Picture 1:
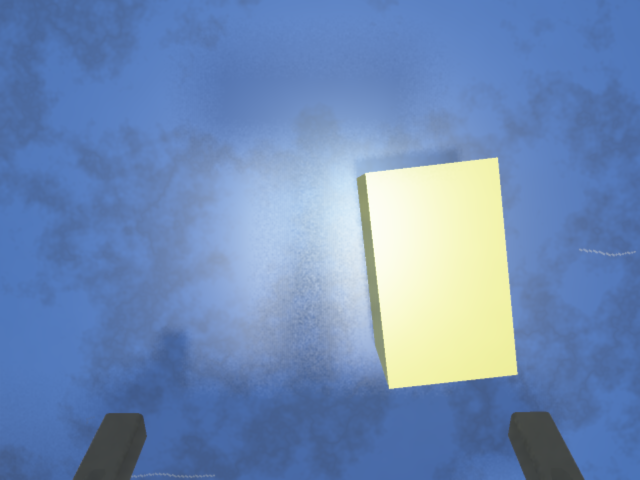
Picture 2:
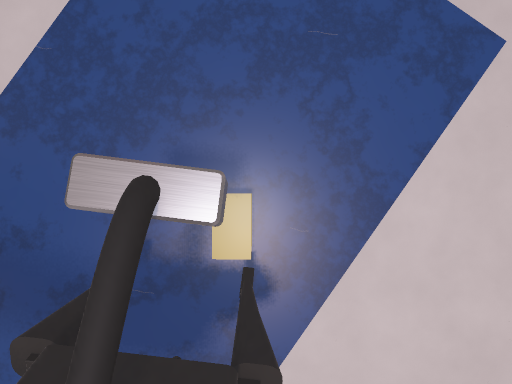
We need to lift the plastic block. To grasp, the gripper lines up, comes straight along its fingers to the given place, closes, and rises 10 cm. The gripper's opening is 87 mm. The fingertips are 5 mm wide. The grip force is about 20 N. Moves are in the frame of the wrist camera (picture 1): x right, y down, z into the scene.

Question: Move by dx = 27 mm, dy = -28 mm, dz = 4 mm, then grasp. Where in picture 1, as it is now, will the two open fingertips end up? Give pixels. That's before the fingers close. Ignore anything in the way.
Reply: (258, 305) and (610, 303)

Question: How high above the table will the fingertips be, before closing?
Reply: 45 mm

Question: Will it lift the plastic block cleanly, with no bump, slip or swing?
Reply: No.

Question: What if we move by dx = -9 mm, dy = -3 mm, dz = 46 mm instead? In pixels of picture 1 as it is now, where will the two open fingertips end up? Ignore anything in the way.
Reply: (163, 368) and (433, 367)

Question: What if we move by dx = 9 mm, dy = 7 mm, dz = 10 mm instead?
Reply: (191, 438) and (530, 437)
